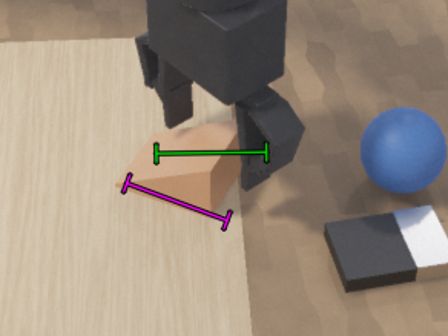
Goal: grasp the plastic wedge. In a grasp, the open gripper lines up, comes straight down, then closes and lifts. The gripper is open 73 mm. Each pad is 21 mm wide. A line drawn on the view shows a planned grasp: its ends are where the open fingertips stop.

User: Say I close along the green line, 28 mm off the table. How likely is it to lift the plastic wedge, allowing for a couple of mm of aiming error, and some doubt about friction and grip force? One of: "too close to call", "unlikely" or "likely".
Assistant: unlikely
